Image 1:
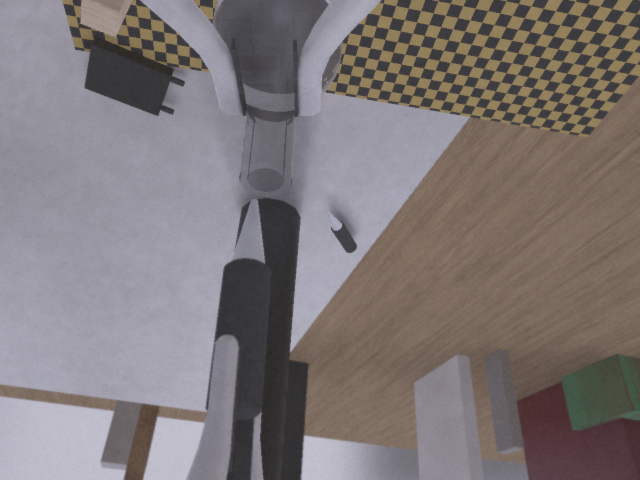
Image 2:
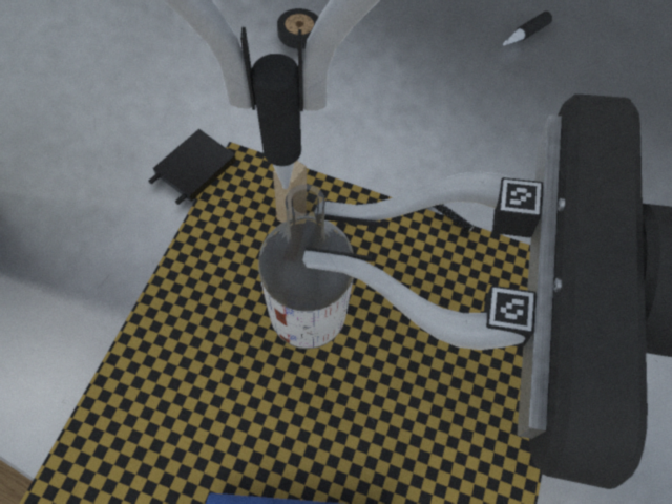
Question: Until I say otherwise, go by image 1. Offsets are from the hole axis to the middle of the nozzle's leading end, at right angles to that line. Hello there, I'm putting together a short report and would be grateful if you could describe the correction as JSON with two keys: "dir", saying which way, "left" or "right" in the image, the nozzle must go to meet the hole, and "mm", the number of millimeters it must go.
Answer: {"dir": "right", "mm": 3}
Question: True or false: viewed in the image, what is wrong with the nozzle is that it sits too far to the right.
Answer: False
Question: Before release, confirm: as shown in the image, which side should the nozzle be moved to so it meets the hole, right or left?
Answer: Right
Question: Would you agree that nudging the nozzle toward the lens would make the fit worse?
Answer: No
